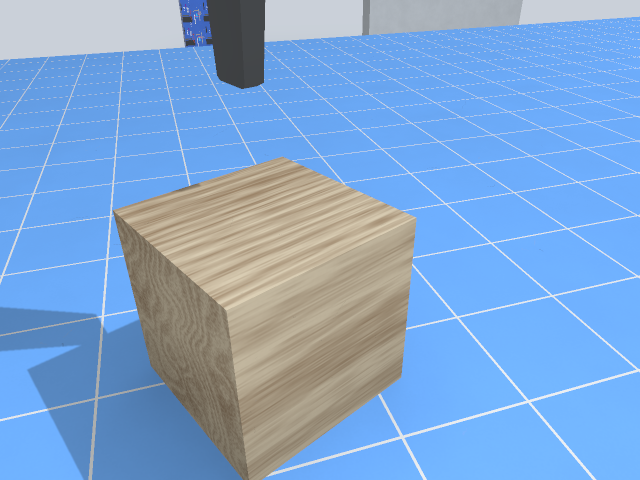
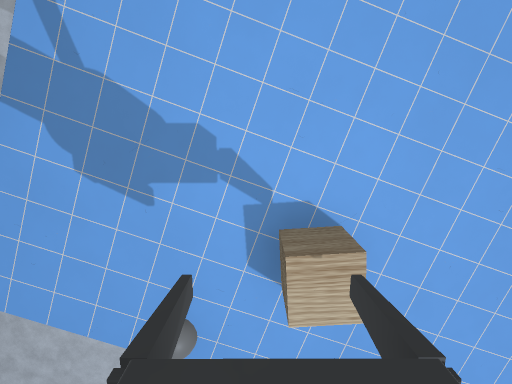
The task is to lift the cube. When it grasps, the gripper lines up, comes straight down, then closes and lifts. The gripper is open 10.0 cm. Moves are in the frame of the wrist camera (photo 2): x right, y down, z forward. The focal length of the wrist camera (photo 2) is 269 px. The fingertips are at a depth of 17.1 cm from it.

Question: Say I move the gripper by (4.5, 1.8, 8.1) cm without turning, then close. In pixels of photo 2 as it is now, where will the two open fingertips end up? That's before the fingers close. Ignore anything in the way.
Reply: (261, 274) and (368, 274)

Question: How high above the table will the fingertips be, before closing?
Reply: 1.4 cm

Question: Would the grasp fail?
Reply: No.
